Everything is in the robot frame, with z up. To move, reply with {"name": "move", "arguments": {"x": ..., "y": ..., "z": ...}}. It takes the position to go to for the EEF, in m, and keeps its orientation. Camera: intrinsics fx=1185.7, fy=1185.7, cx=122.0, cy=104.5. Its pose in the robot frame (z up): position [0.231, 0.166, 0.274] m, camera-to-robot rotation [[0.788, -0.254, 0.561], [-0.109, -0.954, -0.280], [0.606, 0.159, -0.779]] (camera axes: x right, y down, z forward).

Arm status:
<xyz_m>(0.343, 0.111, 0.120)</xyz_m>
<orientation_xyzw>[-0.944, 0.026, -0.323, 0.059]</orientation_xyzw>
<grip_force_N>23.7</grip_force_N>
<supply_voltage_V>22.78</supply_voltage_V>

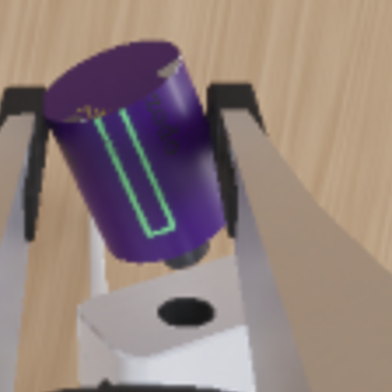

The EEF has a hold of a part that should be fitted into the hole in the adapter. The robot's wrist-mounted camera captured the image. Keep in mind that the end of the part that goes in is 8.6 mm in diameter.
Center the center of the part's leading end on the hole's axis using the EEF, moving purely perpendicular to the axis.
{"name": "move", "arguments": {"x": 0.344, "y": 0.111, "z": 0.118}}
